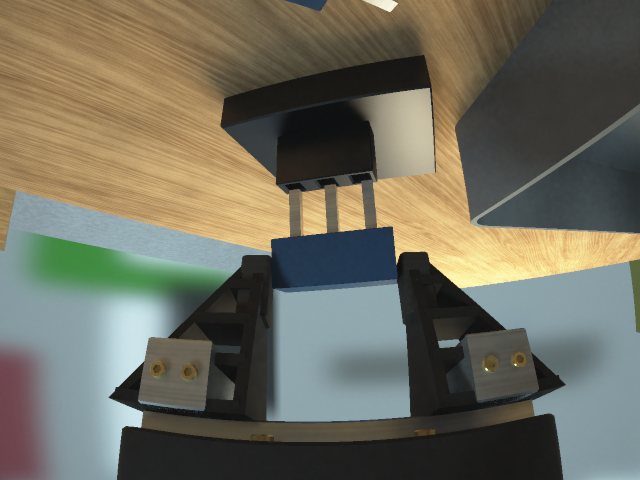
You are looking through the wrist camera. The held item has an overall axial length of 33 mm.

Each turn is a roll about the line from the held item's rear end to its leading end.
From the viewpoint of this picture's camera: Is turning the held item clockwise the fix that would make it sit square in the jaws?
Yes
